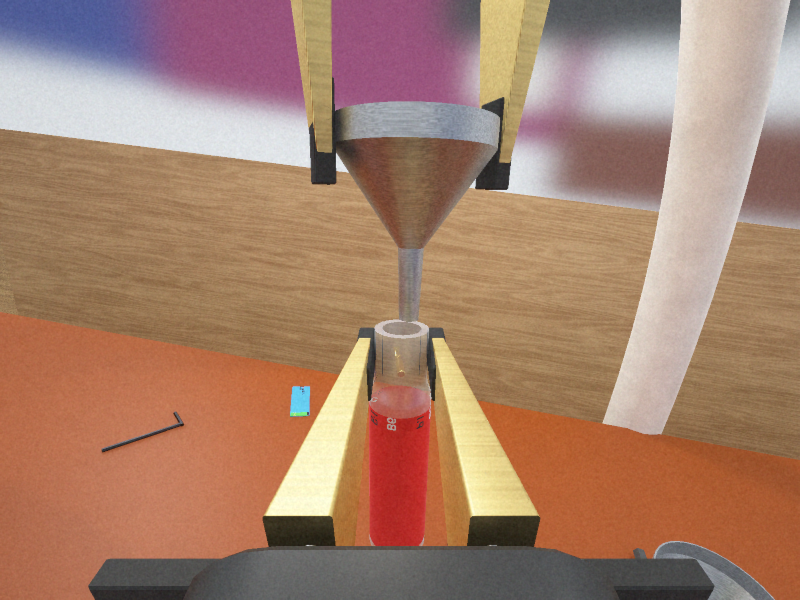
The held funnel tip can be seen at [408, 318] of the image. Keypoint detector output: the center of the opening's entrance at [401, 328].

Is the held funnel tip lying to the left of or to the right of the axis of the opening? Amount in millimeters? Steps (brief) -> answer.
Tip at [408, 318], opening at [401, 328]
Gap along the axis ≈ 4.3 mm
Pushed straight in, it lands at [408, 327]
Its miss has a component of 6.6 px to the right
Scale that way ≈ 2.23 px/mm
Offset = 6.6 / 2.23 = 3.0 mm
So: 3.0 mm right

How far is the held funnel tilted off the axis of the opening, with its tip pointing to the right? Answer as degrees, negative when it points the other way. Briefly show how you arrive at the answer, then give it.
Tip at [408, 318]
50 mm back along its center line: [412, 202]
If it were straight, that would be at [412, 202]
The difference has a component of 0.3 px to the right
At about 2.45 px/mm, that's 0.3 / 2.45 = 0.1 mm
Its rear end leans asin(0.1 / 50) = 0° that way
So: 0

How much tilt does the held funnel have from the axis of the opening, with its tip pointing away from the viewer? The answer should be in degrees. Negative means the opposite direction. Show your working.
If it were straight, the held funnel would be seen about 71° from end-on
It's seen about 71° from end-on
Its rear end leans 71 - 71 = 0°
So: 0

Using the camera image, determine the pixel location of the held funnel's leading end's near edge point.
[408, 321]

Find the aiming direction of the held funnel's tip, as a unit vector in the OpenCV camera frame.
[-0.02, 0.96, 0.28]
